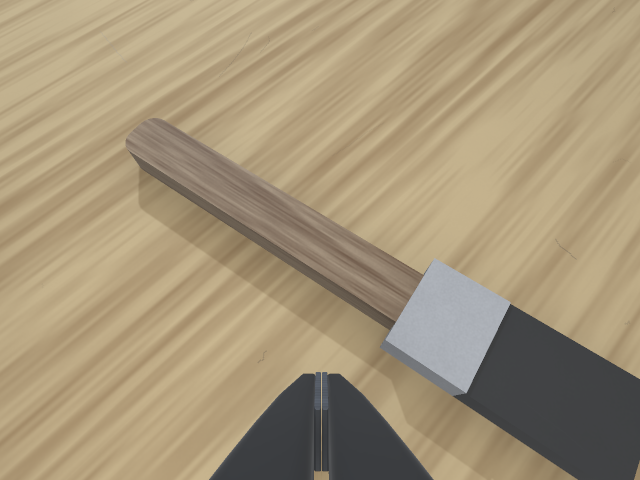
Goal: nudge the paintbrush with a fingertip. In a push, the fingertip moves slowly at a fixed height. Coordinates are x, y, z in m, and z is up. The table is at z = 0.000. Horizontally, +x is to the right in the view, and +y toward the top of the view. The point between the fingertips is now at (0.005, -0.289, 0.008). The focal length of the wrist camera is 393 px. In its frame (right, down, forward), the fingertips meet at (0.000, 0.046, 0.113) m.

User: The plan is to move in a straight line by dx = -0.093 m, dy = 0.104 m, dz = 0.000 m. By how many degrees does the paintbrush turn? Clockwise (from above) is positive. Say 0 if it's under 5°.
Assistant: 0

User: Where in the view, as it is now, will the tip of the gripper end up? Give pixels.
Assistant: (87, 119)

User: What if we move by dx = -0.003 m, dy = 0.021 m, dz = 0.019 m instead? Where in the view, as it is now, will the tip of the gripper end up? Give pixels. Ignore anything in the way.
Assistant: (311, 310)
